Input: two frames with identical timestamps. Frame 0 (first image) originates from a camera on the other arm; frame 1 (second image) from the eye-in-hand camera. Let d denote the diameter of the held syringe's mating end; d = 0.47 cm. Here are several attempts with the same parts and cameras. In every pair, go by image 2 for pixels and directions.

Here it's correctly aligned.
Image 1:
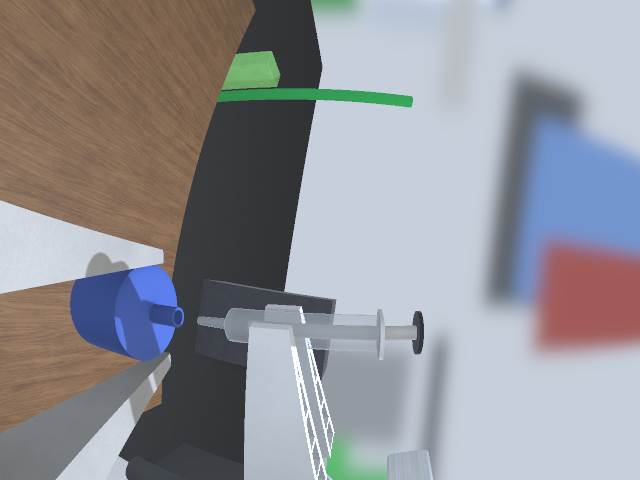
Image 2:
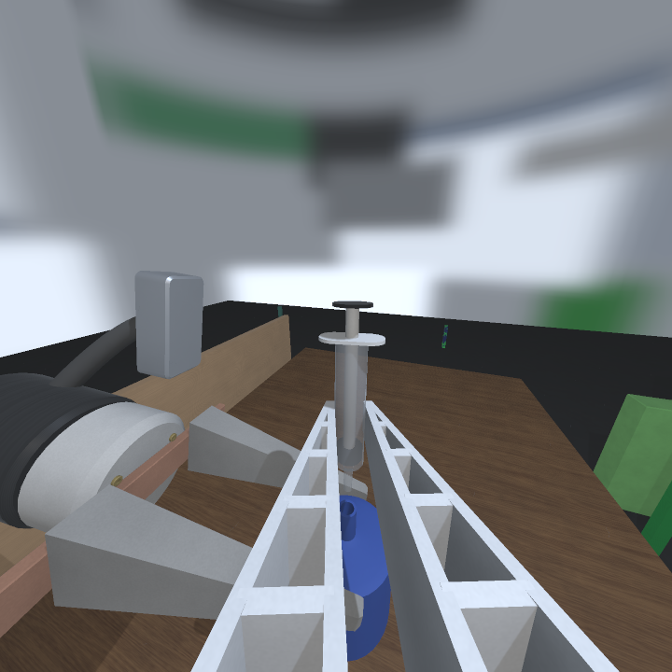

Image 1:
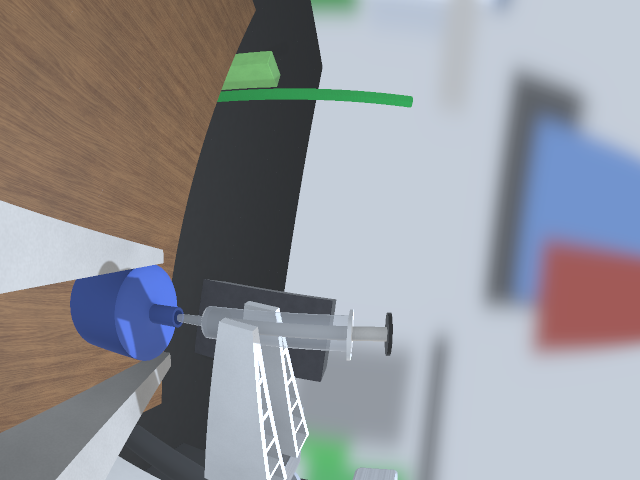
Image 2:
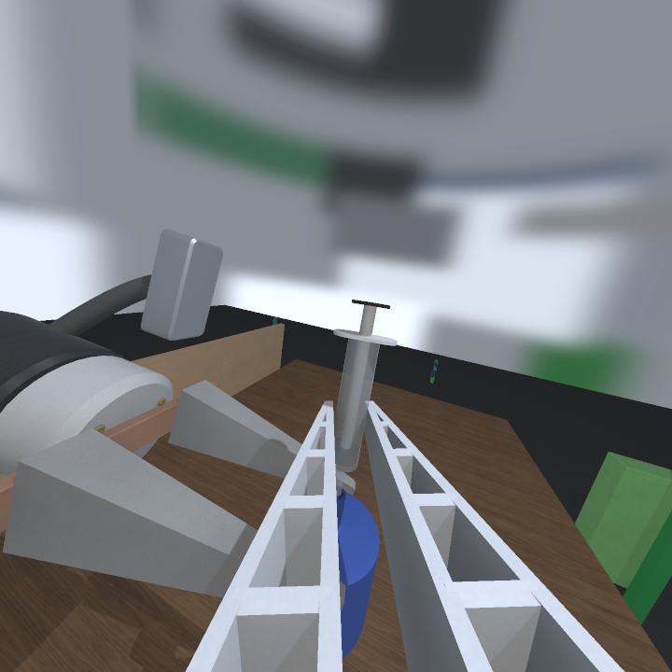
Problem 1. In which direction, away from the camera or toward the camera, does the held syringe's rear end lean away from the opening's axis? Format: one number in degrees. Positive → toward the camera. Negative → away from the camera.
0
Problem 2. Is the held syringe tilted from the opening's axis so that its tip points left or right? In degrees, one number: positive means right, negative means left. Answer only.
0
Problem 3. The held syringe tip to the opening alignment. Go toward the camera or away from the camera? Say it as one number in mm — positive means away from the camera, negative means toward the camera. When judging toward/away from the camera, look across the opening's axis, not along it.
0
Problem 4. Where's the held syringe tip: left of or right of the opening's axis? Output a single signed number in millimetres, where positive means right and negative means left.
0
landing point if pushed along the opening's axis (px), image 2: [336, 493]

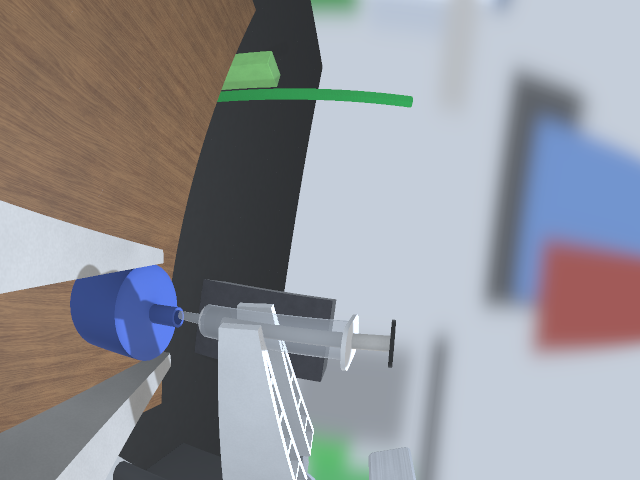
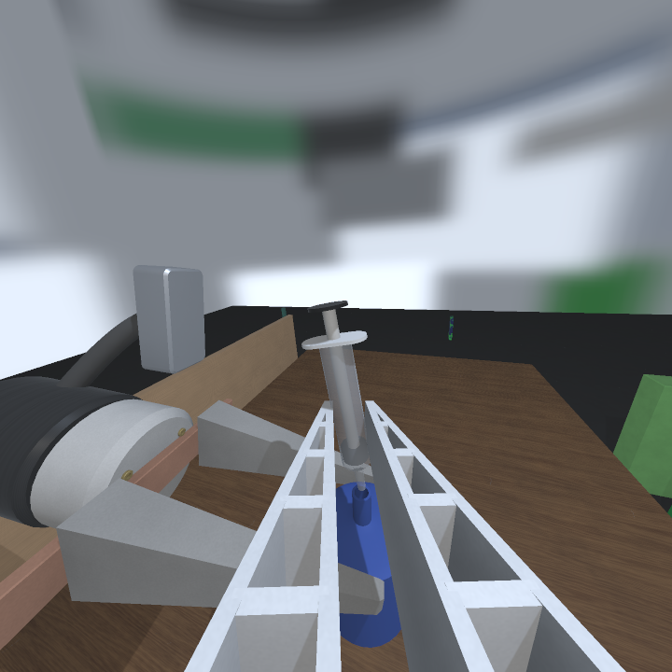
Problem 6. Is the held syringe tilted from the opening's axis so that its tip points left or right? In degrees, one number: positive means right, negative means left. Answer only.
7
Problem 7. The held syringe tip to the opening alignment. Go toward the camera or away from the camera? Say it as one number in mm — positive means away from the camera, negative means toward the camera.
-1
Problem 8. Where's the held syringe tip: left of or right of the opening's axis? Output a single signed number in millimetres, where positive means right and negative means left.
0
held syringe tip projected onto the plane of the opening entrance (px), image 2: [362, 490]

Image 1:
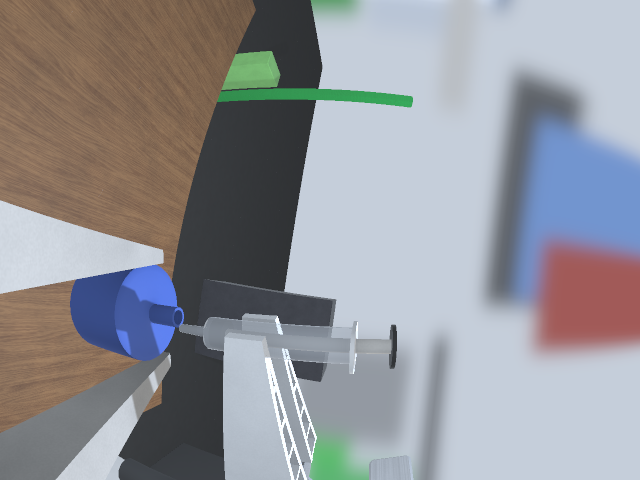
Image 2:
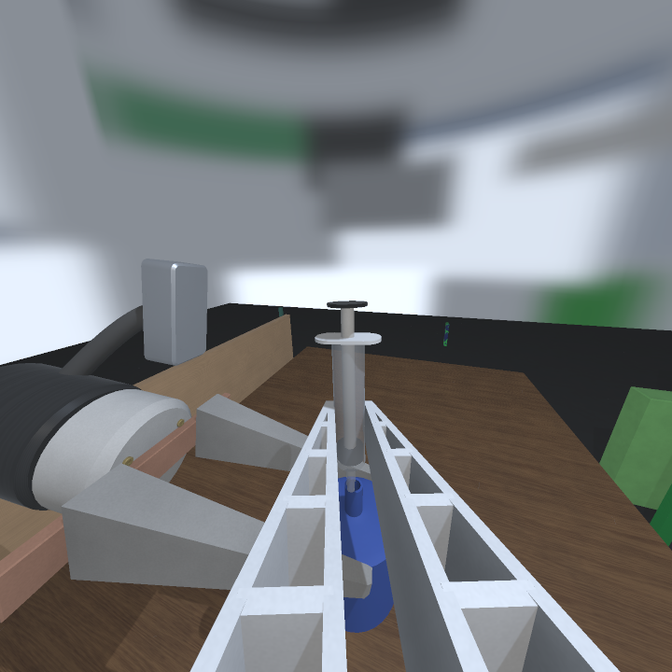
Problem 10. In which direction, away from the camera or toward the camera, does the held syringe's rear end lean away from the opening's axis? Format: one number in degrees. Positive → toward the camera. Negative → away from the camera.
0
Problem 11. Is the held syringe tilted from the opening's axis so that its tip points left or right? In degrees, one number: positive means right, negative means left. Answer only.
1
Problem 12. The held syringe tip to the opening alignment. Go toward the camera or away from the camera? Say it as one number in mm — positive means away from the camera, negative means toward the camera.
5
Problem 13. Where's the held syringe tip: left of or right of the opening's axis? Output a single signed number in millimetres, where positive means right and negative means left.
-1
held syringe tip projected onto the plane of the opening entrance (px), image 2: [350, 492]

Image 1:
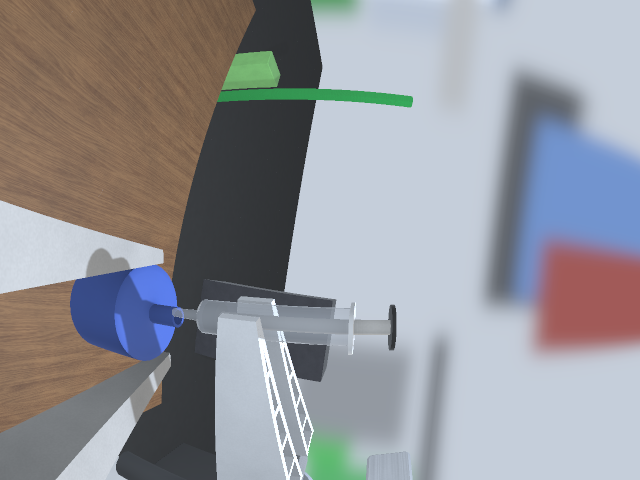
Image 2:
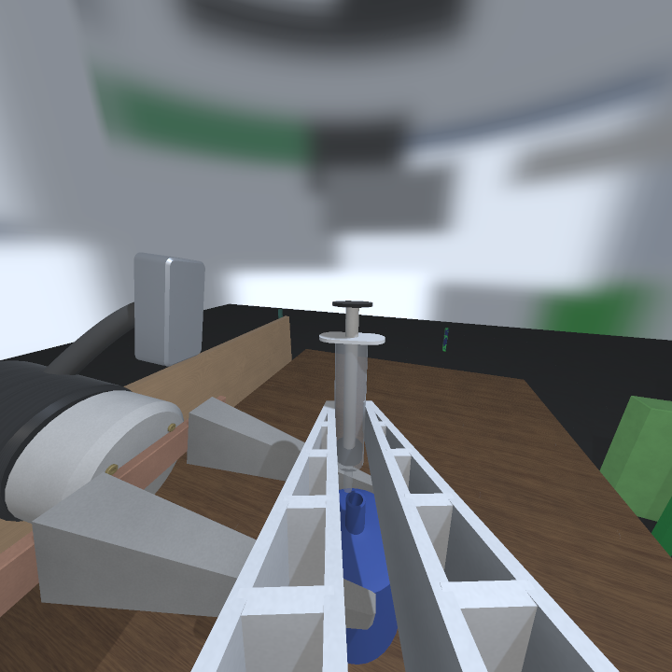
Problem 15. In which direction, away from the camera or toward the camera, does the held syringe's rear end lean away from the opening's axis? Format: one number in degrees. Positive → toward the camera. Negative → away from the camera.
0
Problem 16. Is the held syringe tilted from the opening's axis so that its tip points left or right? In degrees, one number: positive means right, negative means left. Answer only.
0
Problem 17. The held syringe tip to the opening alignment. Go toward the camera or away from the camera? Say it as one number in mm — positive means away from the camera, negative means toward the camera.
-4
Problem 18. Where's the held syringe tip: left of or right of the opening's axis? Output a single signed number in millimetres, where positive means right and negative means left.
-4
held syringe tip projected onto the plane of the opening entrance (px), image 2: [347, 491]

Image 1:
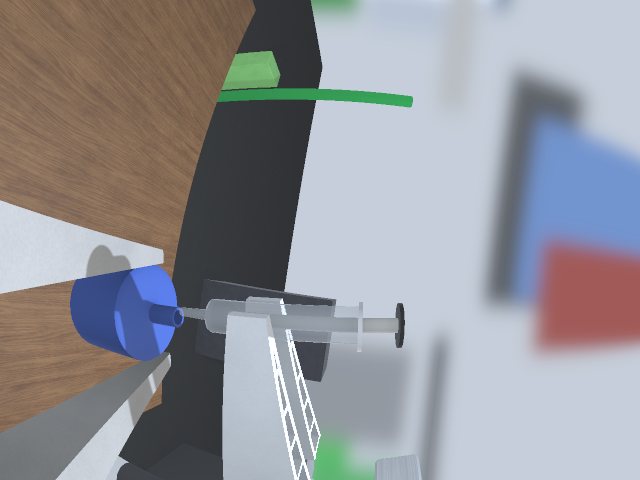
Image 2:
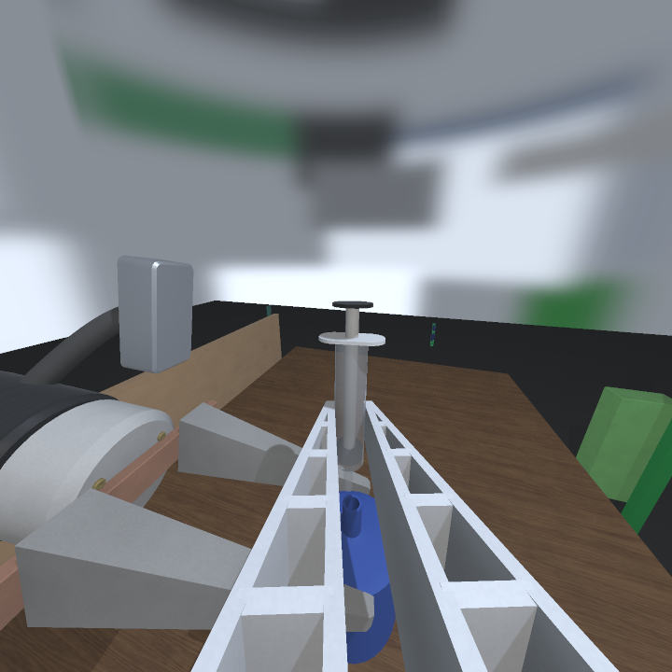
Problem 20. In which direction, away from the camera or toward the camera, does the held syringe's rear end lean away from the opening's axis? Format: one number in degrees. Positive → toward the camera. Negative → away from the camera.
0
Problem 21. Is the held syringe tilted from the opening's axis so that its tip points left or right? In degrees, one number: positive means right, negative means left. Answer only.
0
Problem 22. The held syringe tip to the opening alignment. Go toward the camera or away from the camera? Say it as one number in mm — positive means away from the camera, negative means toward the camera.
-4
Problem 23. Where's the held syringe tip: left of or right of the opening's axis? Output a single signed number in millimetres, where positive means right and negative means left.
-2
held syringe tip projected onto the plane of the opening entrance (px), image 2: [347, 495]
